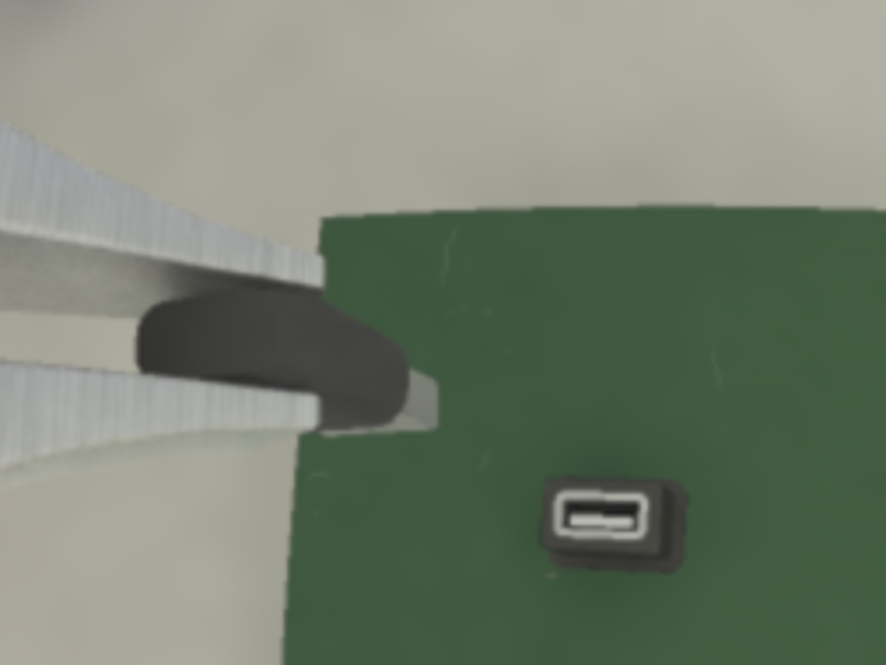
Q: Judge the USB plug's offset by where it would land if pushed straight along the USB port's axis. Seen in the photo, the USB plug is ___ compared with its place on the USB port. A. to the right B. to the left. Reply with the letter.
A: B
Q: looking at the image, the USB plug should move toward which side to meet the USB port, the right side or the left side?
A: the right side
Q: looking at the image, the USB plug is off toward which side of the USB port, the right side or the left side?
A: the left side
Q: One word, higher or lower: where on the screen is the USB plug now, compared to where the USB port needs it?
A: higher
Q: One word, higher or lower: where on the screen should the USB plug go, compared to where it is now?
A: lower
